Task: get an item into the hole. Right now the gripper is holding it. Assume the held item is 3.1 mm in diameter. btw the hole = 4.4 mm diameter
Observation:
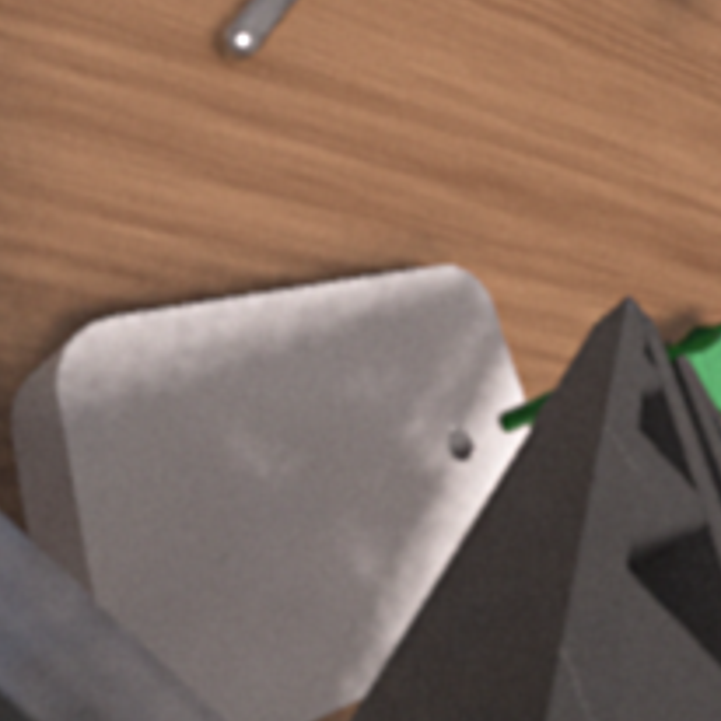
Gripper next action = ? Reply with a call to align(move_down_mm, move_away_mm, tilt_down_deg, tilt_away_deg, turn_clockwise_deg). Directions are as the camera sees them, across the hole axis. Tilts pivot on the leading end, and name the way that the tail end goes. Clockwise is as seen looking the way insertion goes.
align(0.3, -0.2, 0, 0, 0)
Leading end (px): (505, 422)
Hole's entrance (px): (461, 444)
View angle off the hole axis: 38°
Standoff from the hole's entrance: 10 mm
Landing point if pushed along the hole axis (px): (461, 442)
